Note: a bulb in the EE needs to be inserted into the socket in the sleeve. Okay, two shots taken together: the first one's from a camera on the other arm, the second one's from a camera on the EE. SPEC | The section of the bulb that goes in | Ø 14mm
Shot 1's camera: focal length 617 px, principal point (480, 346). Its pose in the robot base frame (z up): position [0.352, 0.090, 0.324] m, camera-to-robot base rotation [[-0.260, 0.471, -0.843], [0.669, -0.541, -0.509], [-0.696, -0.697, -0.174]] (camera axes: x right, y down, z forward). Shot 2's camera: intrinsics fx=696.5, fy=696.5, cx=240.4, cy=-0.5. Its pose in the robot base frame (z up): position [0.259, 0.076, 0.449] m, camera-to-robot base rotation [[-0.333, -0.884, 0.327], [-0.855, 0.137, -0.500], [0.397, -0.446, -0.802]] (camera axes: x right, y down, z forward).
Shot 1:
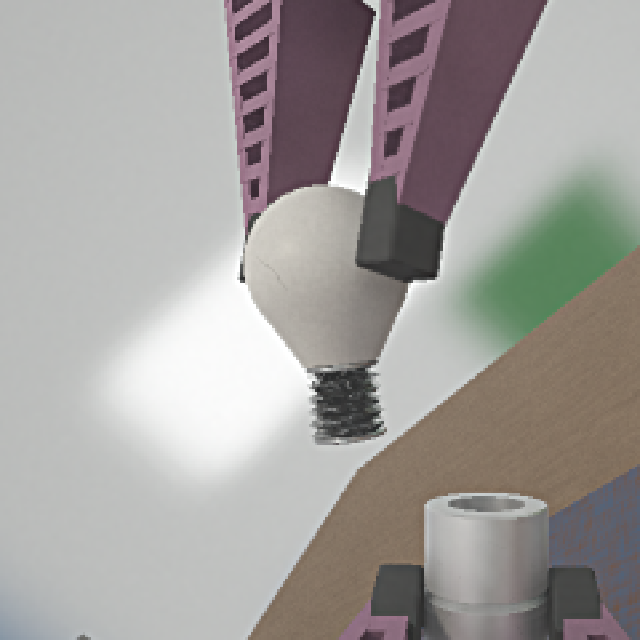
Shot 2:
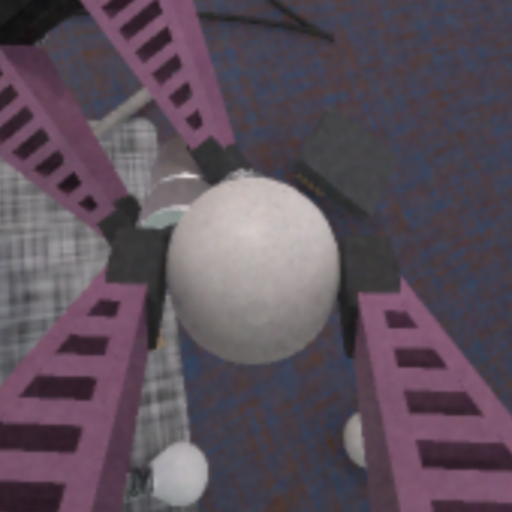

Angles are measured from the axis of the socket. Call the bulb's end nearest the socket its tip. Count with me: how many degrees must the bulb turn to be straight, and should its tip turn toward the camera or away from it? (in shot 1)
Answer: 4.5 degrees, toward the camera.

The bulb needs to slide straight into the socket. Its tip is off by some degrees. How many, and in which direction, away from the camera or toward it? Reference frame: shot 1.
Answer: 4.5 degrees, away from the camera.

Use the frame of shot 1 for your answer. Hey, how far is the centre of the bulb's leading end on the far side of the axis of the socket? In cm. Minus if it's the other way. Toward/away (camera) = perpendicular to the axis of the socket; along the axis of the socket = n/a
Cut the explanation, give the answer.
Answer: -0.36

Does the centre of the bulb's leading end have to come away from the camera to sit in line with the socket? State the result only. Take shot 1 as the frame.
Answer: Yes

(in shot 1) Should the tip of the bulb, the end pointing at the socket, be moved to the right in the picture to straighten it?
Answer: No

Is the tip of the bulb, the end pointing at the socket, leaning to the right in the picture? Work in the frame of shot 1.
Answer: Yes
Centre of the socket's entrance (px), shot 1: (486, 503)
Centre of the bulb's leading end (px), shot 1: (350, 437)
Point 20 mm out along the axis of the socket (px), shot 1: (487, 400)
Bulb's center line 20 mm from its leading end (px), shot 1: (337, 330)
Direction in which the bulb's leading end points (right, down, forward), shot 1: [0.11, 0.99, 0.03]
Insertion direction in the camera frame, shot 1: [-0.01, 1.00, -0.06]
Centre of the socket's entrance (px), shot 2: (180, 251)
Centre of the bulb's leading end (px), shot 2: (245, 199)
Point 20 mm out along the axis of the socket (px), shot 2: (172, 305)
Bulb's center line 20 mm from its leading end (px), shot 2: (249, 238)
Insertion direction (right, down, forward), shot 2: [0.00, -0.23, 0.97]
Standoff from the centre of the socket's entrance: 1.30 cm
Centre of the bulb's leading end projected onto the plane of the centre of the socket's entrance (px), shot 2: (245, 171)
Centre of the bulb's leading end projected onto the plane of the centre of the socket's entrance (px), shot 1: (348, 508)

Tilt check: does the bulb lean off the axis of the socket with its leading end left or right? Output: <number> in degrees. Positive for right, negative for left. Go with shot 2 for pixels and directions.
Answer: -1.3
